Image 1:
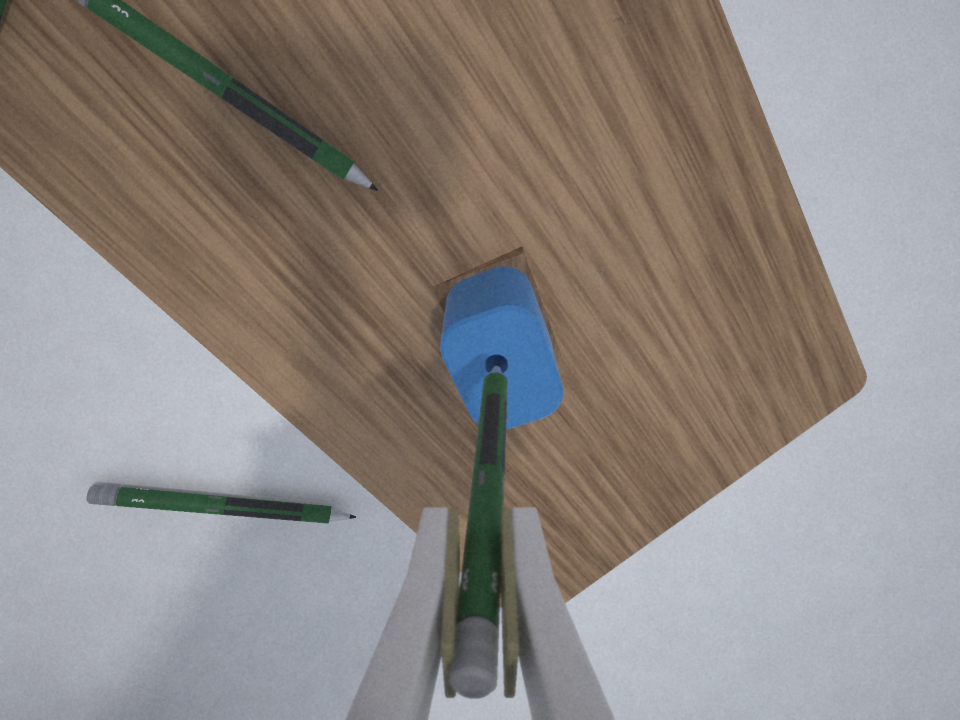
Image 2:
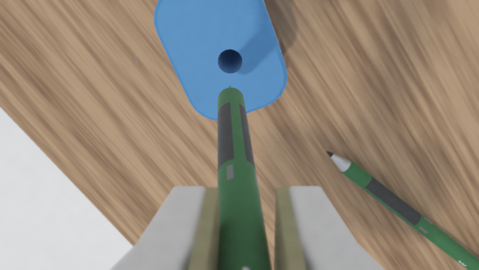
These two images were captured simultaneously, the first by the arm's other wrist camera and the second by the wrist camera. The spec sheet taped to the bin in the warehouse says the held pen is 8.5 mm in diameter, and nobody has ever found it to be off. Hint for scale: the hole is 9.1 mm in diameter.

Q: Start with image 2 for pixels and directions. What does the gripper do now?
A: Swing the held pen's back end 4° left, pivoting on its leading end. Shift the held pen 1.1 mm left and 6.1 mm to the near side. Then guide it straight in.
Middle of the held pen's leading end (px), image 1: (496, 364)
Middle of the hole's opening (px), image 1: (496, 364)
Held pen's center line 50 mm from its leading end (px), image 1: (490, 451)
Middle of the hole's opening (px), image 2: (230, 61)
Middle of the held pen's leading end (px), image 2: (229, 87)
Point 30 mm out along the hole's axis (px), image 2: (226, 87)
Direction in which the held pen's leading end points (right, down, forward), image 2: [-0.06, -0.42, 0.91]
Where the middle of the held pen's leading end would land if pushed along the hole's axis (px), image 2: (230, 77)
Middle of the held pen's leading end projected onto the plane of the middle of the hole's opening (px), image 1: (496, 350)
